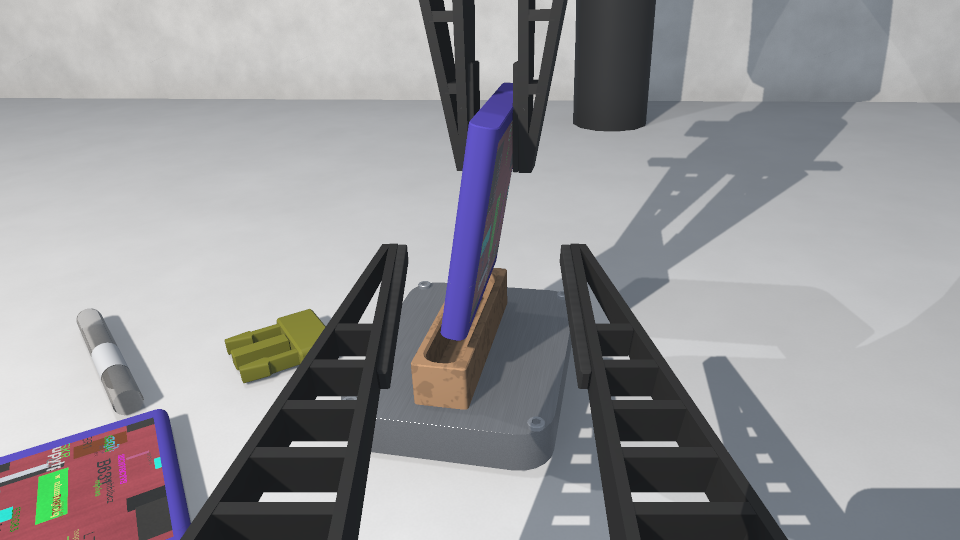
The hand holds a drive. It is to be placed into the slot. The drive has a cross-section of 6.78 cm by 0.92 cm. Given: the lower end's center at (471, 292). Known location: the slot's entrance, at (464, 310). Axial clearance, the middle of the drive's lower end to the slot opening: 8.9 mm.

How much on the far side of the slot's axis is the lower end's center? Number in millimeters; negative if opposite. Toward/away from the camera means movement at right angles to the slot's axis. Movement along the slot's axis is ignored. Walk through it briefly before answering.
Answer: Lower end at (471, 292), slot at (464, 310)
Gap along the axis ≈ 8.9 mm
Pushed straight in, it lands at (472, 313)
Its miss has a component of 3.4 px toward the camera
Scale that way ≈ 1.28 px/mm
Offset = 3.4 / 1.28 = 2.7 mm
Answer: -2.7

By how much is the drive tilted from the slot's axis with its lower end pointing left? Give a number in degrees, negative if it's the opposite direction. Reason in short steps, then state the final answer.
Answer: Lower end at (471, 292)
50 mm back along its center line: (491, 167)
If it were straight, that would be at (465, 164)
The difference has a component of 25.0 px right
At about 2.91 px/mm, that's 25.0 / 2.91 = 8.6 mm
Its upper end leans asin(8.6 / 50) = 10° that way, so its lower end points left
Answer: 10

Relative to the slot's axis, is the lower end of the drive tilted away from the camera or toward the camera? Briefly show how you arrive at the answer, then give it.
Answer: If it were straight, the drive would be seen about 62° from end-on
It's seen about 60° from end-on
Its upper end leans 62 - 60 = 2° toward the camera, so its lower end points away from the camera
Answer: Away
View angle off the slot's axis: 60°
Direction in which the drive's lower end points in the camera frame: [-0.14, 0.87, 0.47]
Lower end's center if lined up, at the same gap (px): (463, 289)
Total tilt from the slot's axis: 10°
